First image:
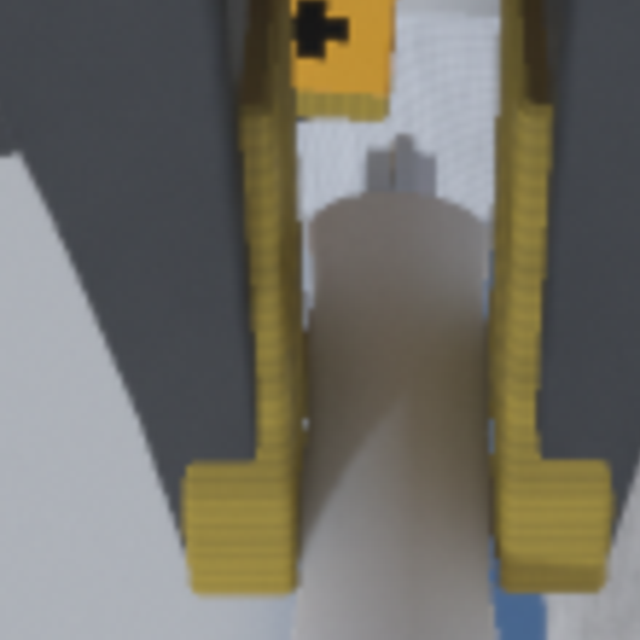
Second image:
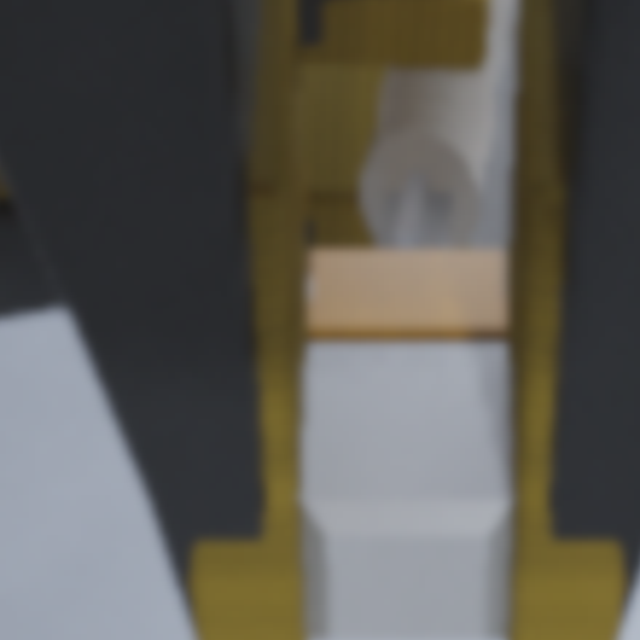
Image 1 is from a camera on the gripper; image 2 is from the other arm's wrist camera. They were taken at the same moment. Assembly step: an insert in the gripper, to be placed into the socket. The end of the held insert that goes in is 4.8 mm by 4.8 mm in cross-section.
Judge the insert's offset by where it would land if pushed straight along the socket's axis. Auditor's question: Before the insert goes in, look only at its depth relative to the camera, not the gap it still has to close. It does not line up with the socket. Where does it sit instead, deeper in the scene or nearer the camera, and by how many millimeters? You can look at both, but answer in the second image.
Deeper in the scene, 6.3 mm

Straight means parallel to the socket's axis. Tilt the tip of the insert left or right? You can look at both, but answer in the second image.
Right

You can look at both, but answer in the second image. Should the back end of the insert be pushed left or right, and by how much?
Left, 7.0°

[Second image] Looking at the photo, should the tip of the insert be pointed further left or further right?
It should be pointed further right.
